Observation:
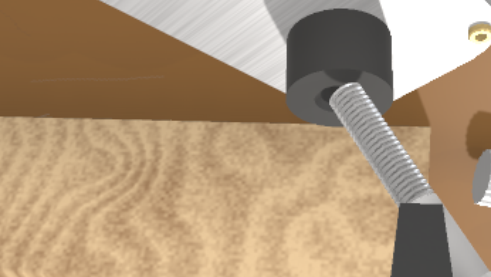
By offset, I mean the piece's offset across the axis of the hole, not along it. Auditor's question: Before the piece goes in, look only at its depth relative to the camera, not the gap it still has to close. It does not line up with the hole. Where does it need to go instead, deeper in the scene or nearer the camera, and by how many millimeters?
Deeper in the scene, 5.3 mm
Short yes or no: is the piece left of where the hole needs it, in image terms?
No
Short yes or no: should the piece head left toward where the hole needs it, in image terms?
Yes
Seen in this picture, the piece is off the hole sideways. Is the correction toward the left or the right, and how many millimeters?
Toward the left, 0.9 mm
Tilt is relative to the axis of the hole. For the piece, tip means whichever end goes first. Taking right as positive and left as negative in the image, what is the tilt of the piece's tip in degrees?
-29°
